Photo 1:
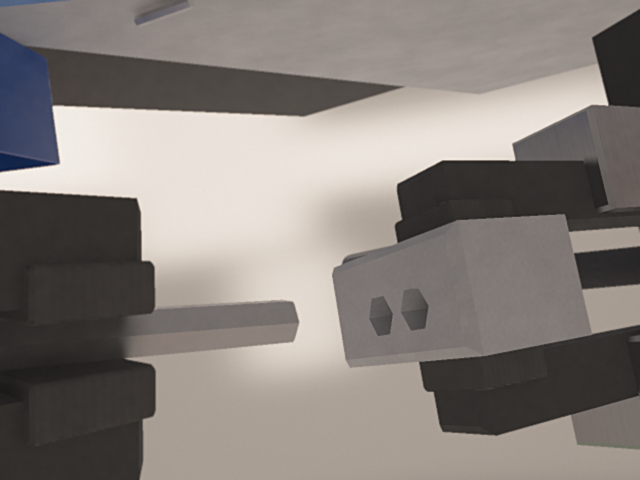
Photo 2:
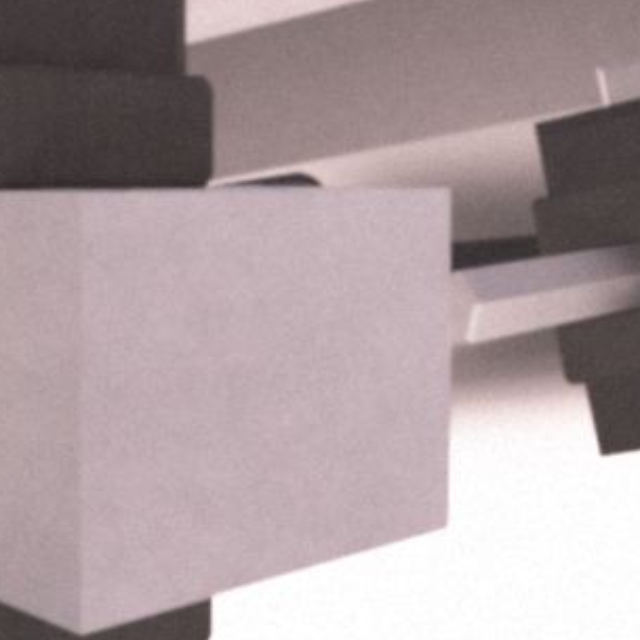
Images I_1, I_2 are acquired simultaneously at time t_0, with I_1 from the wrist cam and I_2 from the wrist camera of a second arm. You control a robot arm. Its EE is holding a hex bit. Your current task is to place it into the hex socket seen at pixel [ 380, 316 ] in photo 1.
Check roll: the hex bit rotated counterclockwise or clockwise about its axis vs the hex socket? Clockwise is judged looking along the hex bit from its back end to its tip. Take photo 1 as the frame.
clockwise
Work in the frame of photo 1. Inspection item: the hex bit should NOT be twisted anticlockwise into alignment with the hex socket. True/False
False
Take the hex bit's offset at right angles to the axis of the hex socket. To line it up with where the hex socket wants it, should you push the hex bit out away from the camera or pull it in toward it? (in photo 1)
Push out
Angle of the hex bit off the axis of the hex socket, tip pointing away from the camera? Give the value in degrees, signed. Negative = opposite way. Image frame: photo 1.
2
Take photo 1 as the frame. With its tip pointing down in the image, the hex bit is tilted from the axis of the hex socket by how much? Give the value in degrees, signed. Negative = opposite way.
3
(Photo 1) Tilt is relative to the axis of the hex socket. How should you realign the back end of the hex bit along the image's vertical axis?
Tilt it down
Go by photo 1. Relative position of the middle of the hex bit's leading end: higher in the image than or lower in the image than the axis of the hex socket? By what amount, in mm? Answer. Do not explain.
1 mm higher
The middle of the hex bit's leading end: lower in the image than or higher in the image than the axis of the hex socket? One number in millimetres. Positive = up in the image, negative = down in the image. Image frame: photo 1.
1
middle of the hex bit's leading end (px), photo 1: (290, 320)
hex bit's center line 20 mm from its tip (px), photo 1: (161, 330)
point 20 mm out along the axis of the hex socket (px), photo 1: (280, 330)
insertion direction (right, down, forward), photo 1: [0.87, -0.06, 0.48]
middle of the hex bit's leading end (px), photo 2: (447, 310)
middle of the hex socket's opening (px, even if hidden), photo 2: (297, 356)
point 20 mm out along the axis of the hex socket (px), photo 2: (496, 330)
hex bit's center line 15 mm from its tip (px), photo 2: (558, 289)
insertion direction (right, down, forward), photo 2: [-0.64, 0.00, -0.77]
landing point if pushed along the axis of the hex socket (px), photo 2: (237, 334)
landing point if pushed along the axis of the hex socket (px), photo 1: (401, 305)
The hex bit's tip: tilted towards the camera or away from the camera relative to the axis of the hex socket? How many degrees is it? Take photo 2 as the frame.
2° towards
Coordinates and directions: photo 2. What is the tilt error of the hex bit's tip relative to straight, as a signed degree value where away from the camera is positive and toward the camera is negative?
-2°
